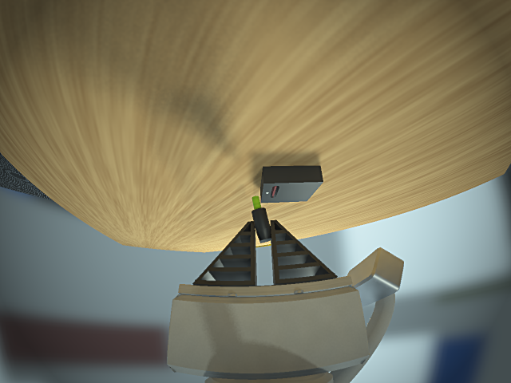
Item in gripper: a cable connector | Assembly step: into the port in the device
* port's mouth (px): [274, 192]
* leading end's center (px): [255, 201]
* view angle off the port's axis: 71°
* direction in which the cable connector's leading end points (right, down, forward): [-0.23, -0.91, 0.35]

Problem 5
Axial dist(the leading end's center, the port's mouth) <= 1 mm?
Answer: no
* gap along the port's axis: 9.7 mm
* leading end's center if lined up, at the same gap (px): [275, 204]
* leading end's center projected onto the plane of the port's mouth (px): [255, 188]

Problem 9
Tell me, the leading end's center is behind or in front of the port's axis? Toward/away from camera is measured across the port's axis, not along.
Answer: in front
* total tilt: 11°
